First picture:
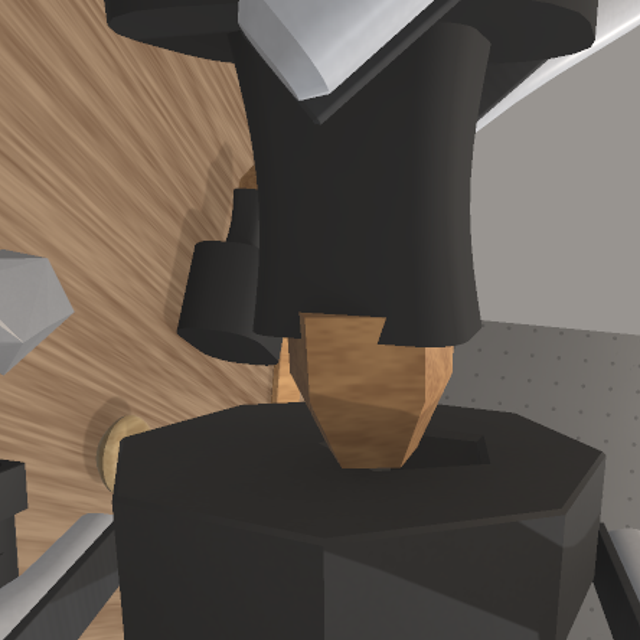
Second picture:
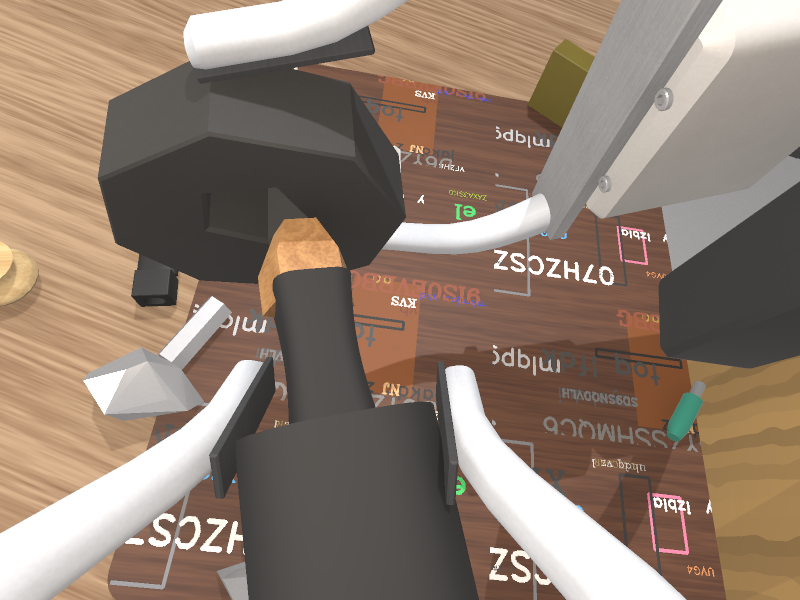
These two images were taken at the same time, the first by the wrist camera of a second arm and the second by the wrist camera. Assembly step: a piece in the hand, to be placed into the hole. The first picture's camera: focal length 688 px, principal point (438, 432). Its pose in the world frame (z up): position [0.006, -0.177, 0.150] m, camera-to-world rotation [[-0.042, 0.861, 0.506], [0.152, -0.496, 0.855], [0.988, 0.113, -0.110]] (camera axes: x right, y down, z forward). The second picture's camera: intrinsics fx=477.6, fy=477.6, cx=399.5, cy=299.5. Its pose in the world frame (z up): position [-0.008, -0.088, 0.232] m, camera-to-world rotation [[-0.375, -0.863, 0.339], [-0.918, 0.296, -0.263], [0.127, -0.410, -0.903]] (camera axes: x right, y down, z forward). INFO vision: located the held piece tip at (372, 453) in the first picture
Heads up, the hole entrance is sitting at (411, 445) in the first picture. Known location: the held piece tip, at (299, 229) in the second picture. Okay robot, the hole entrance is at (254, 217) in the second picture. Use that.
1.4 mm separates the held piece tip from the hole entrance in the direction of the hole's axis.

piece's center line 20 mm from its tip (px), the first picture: (368, 302)
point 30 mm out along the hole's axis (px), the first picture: (415, 233)
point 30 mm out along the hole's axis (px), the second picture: (253, 341)
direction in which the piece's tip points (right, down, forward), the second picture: [-0.21, -0.92, 0.32]
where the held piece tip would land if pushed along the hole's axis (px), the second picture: (298, 224)
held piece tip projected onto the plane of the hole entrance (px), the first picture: (372, 463)
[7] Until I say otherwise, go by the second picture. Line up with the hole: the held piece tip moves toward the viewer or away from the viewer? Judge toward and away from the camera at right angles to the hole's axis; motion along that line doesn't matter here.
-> toward
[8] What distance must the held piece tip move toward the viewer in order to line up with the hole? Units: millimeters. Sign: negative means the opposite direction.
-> +3
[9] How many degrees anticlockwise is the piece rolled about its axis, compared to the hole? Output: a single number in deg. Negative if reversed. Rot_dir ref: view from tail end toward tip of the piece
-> -15
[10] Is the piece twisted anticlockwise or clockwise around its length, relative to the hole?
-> clockwise
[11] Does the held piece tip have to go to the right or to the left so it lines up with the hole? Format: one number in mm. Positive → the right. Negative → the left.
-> -10
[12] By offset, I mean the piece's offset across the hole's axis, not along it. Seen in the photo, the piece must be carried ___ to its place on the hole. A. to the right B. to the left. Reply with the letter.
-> B
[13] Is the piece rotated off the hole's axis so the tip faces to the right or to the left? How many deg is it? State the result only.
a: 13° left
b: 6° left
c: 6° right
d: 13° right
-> b
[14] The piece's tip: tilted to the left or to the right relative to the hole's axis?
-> left
